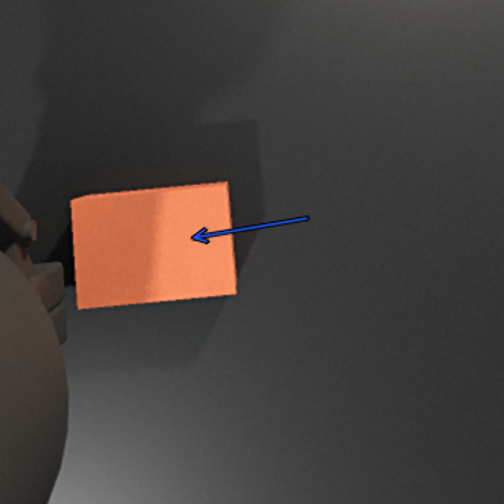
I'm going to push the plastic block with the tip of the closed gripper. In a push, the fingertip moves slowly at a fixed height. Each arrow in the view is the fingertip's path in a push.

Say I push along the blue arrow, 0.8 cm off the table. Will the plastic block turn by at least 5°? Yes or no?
No
